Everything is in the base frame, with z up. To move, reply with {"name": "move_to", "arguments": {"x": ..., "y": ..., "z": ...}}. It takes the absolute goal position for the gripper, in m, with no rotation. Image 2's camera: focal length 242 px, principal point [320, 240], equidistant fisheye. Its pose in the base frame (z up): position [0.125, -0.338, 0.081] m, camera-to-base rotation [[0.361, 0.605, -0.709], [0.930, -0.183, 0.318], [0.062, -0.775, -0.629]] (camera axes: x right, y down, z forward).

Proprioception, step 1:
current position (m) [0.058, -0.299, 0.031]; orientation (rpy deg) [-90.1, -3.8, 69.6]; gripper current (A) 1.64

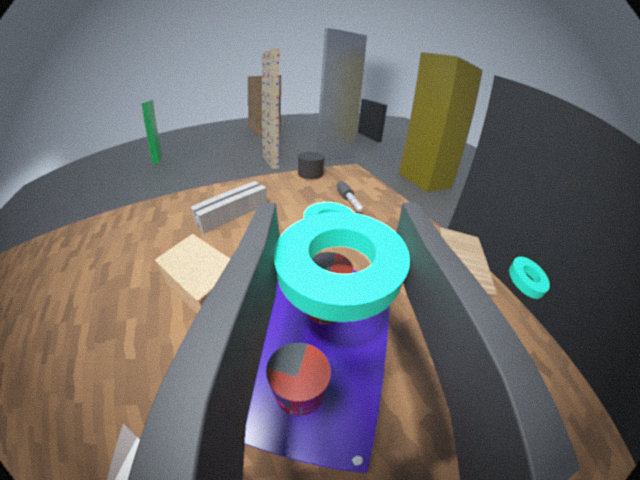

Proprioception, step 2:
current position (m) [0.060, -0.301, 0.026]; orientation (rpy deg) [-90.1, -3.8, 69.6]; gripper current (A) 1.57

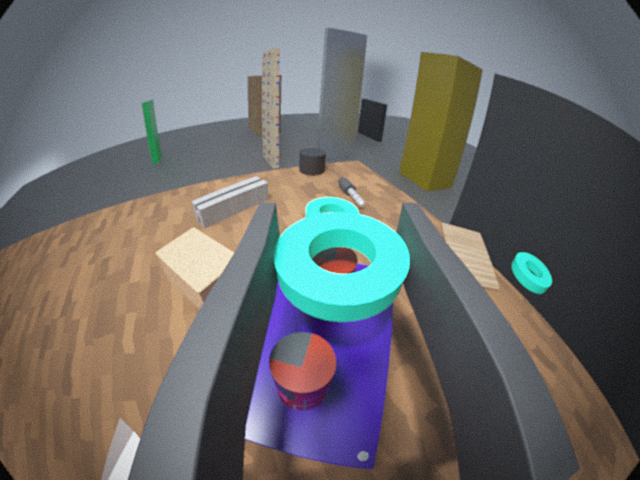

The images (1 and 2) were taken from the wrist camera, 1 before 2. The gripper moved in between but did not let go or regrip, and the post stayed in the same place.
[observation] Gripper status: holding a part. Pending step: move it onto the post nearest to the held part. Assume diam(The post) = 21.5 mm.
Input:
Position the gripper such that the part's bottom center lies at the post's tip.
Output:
{"name": "move_to", "arguments": {"x": 0.044, "y": -0.295, "z": 0.015}}

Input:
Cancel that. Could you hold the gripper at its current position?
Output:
{"name": "move_to", "arguments": {"x": 0.060, "y": -0.301, "z": 0.026}}

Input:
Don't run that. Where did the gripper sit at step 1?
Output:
[0.058, -0.299, 0.031]
